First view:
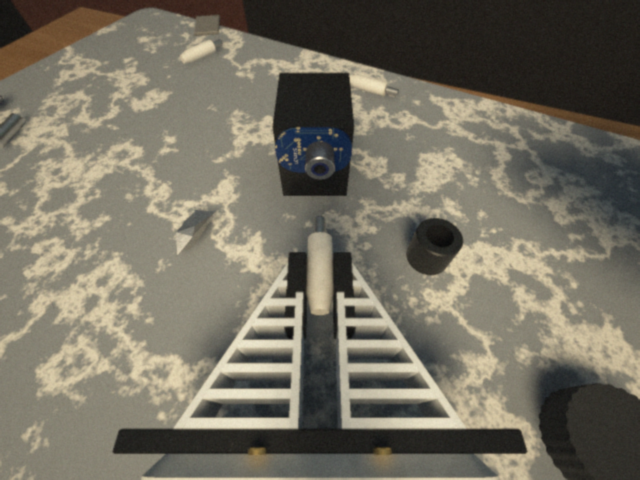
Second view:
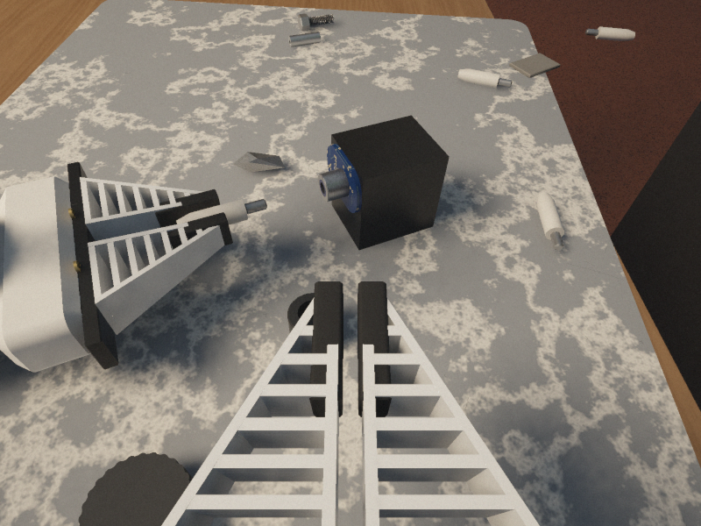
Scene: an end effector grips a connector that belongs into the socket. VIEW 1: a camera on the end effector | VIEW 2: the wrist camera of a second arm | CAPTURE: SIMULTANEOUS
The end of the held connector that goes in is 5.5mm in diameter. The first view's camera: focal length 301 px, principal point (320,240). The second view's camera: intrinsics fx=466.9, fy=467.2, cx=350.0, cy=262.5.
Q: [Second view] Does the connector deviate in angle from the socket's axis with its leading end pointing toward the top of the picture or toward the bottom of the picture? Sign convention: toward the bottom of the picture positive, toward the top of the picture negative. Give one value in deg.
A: 0
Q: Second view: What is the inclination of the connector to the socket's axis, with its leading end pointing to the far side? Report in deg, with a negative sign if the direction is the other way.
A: 0
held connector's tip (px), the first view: (319,218)
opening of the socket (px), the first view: (319,169)
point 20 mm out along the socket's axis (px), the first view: (319,200)
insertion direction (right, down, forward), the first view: [0.00, -0.85, 0.53]
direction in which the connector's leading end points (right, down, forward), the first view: [0.00, -0.85, 0.53]
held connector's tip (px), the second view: (266,203)
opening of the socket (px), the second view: (322,188)
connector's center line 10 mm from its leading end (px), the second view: (246,208)
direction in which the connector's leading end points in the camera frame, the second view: [0.91, -0.30, 0.28]
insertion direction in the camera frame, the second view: [0.91, -0.30, 0.28]
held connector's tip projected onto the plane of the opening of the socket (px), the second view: (322,188)
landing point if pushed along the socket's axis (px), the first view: (320,169)
